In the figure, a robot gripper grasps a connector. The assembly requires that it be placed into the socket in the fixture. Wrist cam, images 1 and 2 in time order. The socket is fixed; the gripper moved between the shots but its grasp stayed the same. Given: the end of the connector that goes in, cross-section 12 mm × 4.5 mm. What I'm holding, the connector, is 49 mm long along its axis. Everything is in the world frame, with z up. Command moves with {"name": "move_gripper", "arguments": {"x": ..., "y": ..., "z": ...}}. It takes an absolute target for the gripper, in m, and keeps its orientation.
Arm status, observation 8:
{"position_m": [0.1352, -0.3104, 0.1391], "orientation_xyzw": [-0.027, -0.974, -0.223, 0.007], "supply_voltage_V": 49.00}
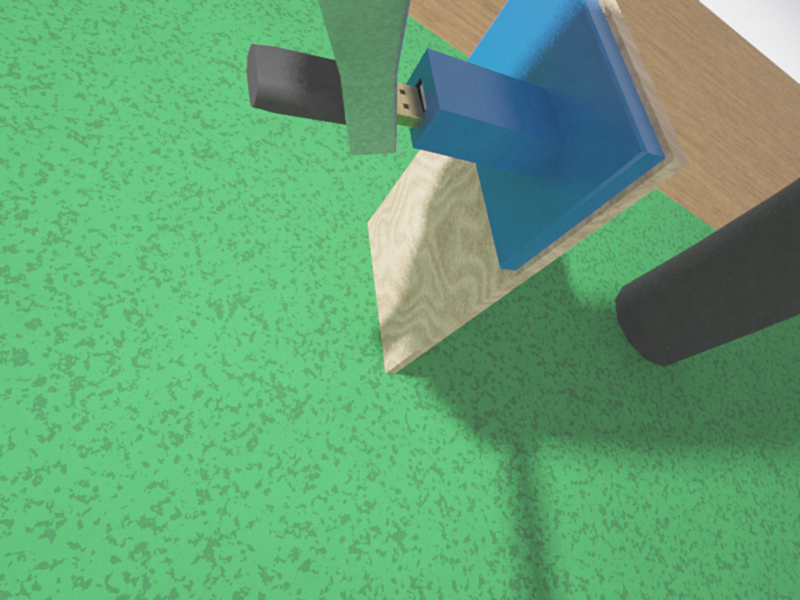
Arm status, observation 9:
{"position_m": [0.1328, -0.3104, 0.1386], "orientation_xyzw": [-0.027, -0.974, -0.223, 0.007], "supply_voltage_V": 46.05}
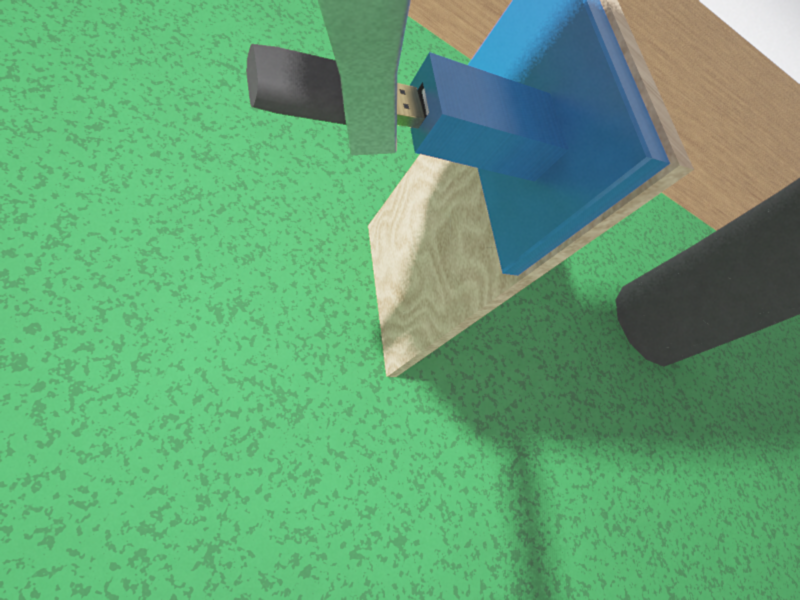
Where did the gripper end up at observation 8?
[0.1352, -0.3104, 0.1391]

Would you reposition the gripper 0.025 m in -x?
{"name": "move_gripper", "arguments": {"x": 0.1078, "y": -0.3104, "z": 0.1386}}
